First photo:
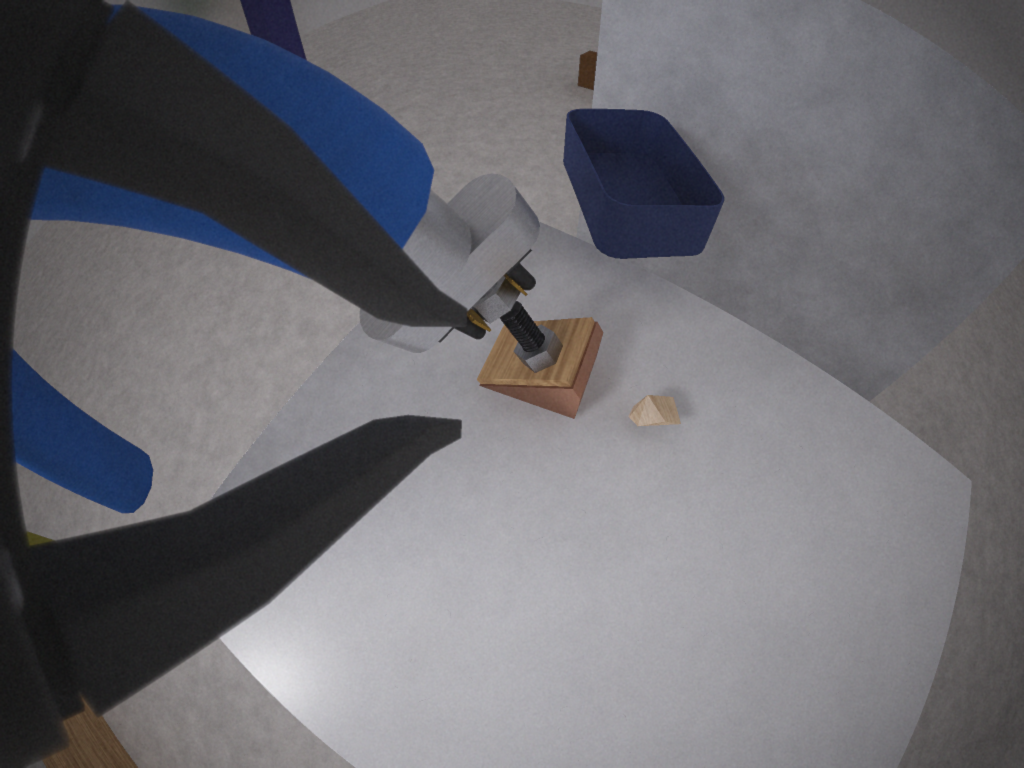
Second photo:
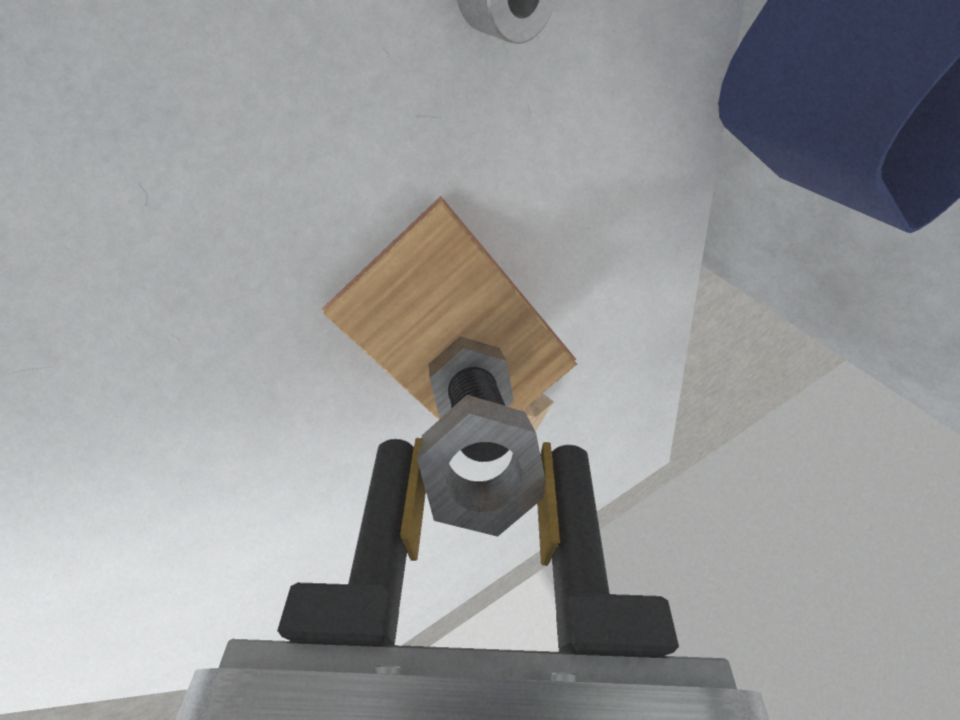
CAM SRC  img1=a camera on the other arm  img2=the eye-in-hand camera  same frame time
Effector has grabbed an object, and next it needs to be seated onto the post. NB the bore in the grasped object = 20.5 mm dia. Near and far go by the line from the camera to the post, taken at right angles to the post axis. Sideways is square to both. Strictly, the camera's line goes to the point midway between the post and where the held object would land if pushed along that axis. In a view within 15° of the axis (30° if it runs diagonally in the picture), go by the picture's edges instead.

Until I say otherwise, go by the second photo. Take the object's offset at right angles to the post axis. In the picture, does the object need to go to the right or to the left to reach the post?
It needs to go to the right.

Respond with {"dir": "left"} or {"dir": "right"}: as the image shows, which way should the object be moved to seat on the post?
{"dir": "right"}

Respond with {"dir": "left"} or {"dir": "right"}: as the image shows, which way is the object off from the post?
{"dir": "left"}

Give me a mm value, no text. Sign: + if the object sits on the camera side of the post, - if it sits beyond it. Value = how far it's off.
1.0

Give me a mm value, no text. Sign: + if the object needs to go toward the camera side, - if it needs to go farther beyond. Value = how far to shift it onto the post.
-1.0

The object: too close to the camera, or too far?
Too close

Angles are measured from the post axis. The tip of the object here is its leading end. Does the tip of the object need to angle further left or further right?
Further left

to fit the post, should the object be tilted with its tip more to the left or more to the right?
left

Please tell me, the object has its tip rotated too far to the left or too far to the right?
Too far to the right.

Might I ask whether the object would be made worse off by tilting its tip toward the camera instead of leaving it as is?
No

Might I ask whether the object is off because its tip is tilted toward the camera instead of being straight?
No

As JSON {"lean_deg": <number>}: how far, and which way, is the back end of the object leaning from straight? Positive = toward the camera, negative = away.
{"lean_deg": 9}
